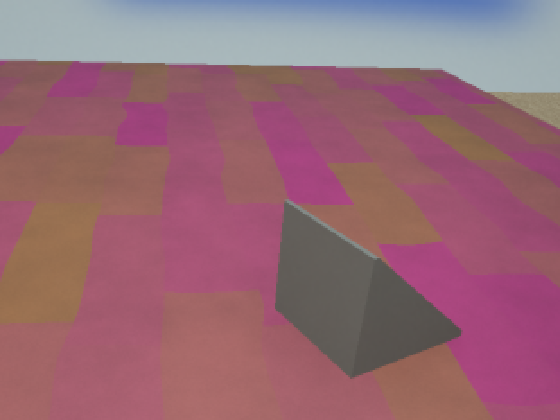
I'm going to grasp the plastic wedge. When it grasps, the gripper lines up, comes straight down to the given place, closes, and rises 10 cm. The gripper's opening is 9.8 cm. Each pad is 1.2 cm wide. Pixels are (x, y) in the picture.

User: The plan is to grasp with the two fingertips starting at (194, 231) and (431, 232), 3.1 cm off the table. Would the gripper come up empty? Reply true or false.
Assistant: true
